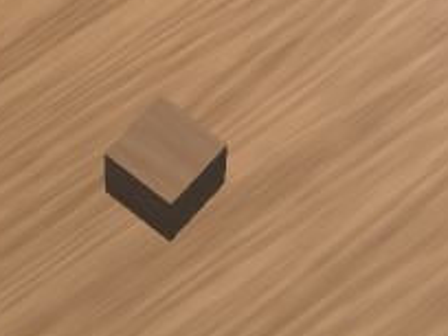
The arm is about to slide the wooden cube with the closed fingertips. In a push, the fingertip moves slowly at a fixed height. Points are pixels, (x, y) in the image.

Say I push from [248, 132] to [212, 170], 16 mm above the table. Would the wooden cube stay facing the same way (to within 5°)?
No.
